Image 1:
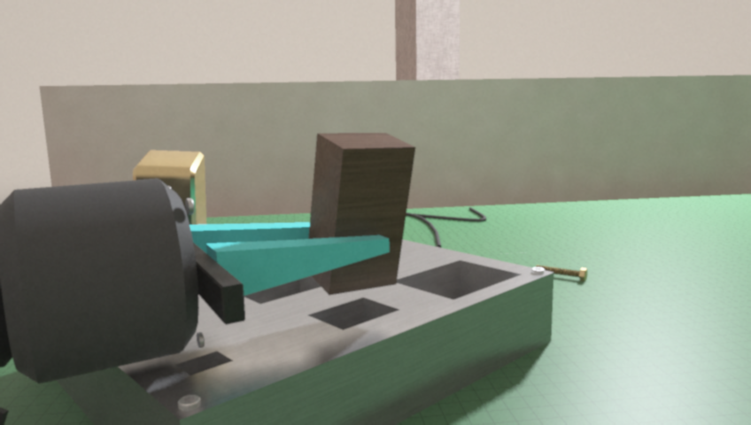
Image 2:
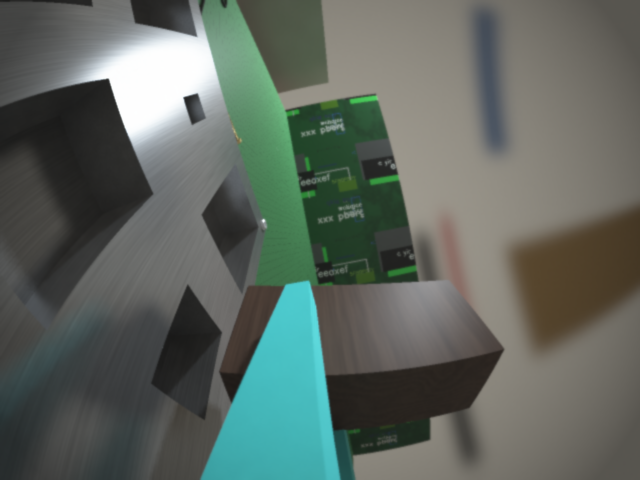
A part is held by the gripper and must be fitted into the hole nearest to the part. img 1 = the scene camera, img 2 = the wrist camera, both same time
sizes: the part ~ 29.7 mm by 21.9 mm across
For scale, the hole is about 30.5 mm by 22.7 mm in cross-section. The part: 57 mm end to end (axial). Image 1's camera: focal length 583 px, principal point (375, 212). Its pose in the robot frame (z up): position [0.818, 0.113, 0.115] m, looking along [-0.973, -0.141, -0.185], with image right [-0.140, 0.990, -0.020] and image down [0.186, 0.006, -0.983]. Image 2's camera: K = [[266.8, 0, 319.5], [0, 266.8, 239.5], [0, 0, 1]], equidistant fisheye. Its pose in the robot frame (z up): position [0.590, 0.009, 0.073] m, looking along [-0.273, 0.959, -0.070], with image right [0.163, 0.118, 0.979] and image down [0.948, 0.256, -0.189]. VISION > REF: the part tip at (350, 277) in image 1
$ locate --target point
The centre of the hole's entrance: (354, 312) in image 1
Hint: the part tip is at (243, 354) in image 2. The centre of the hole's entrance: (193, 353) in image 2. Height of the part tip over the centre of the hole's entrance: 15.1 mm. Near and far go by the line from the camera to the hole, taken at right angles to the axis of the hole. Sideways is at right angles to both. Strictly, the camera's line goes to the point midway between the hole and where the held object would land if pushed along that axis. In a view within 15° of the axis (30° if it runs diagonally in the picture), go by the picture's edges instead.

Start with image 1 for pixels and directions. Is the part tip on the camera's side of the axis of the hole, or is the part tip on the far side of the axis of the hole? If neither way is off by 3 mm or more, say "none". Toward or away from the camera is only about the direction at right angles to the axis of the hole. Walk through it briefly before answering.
Image 1: tip at (350, 277), hole at (354, 312)
Image 2: tip at (243, 354), hole at (193, 353)
Let g be the gap along the axis, d the offset away from image 1's camera, and s the offset to the right in image 1
s ≈ -0.9 mm
In image 1 it looks 13.8 mm out along the axis: 0.94 g + 0.35 d = 13.8
In image 2 it looks 1.1 mm across the axis (down is positive): -0.96 d - 0.29 s = 1.1
Solving: g = 15.0 mm, d = -0.9 mm
Answer: none

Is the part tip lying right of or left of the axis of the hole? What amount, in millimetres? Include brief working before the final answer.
Tip at (350, 277), hole at (354, 312)
Gap along the axis ≈ 15.1 mm
Pushed straight in, it lands at (351, 313)
Its miss has a component of 2.3 px left
Scale that way ≈ 2.46 px/mm
Offset = 2.3 / 2.46 = 0.9 mm
Answer: left, 0.9 mm

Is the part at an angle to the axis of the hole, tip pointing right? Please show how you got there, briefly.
Tip at (350, 277)
50 mm back along its center line: (364, 157)
If it were straight, that would be at (347, 152)
The difference has a component of 16.6 px right
At about 2.64 px/mm, that's 16.6 / 2.64 = 6.3 mm
Its back end leans asin(6.3 / 50) = 7° that way, so its tip points left
Answer: no

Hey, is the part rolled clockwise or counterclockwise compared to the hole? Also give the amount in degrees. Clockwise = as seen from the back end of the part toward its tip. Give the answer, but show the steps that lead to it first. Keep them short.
Across its tip, its midline runs from (316, 282) to (382, 272)
Matched to the hole, that would run from (321, 286) to (377, 269)
So it's rolled about 13° clockwise
Answer: clockwise, 13°

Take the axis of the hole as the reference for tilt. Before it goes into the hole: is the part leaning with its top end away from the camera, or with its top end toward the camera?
toward

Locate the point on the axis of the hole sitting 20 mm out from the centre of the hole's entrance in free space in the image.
(352, 265)

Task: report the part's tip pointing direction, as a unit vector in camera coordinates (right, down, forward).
[-0.11, 0.93, 0.34]

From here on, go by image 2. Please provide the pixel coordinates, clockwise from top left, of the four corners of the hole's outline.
(187, 283), (222, 332), (204, 420), (150, 383)

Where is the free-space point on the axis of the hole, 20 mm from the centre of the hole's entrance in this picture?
(262, 348)

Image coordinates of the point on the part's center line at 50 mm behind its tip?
(441, 345)

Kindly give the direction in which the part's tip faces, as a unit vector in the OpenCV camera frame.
[-1.00, 0.01, -0.04]

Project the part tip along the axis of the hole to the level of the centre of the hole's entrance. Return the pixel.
(192, 357)
